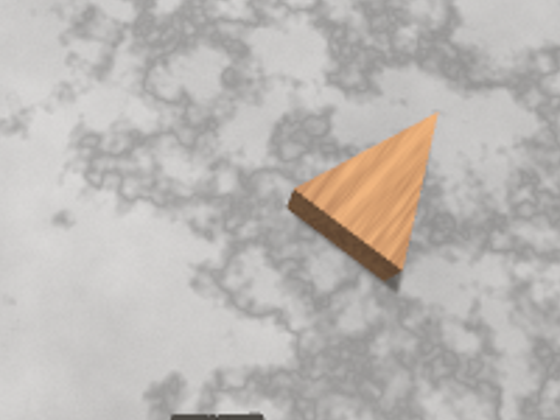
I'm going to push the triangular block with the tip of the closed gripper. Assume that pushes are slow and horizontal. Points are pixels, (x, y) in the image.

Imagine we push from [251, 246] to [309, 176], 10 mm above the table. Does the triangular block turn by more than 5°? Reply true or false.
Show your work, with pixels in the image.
In the image, it goes mostly up.
The center of mass is at [370, 199].
The push's line passes left of the center of mass.
Pushing up, left of the center of mass, turns it clockwise.
Answer: true
